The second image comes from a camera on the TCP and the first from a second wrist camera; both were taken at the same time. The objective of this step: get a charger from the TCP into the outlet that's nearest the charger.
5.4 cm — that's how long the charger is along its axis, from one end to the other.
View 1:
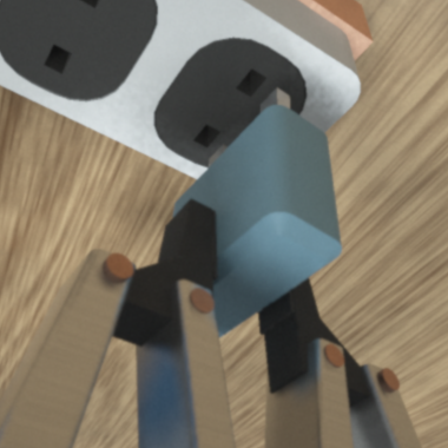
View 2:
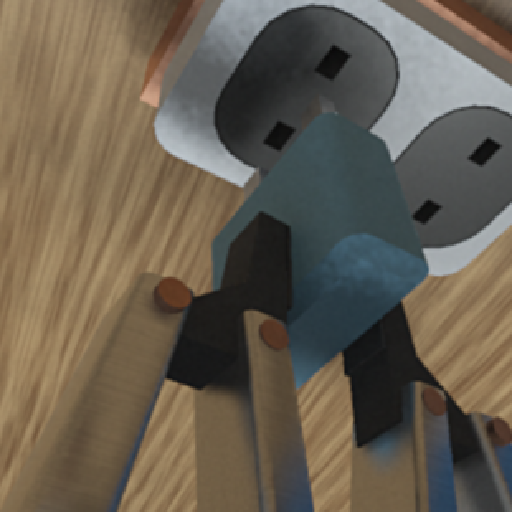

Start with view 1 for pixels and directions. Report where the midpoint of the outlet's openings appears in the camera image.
x=228, y=111
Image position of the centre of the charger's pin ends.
x=247, y=128
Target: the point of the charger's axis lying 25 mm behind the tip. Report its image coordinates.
x=245, y=193
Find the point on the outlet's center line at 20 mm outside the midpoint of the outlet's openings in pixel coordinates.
x=227, y=159
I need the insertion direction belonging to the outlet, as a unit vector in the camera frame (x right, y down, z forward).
[0.04, -0.75, 0.66]
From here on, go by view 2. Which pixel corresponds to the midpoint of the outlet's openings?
x=304, y=101
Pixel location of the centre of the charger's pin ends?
x=286, y=144
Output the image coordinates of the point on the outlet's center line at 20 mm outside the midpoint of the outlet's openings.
x=312, y=149
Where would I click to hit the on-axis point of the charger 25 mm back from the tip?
x=298, y=220
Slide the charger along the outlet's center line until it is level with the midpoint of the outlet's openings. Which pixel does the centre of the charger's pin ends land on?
x=283, y=116
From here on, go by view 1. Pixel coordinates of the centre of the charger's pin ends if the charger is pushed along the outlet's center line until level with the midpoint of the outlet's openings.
x=246, y=100
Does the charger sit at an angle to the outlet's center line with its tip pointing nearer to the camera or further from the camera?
further
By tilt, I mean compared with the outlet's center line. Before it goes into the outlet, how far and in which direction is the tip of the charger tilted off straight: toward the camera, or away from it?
3° away from the camera
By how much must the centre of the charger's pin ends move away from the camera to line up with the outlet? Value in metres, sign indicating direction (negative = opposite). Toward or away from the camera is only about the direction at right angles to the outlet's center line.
0.0035
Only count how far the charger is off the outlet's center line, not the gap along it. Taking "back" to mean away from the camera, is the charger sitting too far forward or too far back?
too far forward
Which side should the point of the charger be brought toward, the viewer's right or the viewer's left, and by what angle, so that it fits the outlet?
The viewer's left, 2°
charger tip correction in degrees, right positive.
-2
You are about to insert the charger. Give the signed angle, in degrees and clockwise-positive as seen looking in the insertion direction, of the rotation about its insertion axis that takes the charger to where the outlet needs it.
-2°
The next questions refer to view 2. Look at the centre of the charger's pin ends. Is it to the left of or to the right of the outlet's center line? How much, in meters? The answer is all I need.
0.0054 m left
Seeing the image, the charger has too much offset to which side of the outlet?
The left
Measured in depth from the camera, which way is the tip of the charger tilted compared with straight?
Toward the camera
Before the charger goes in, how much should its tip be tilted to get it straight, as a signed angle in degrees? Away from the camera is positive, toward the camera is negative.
+3°
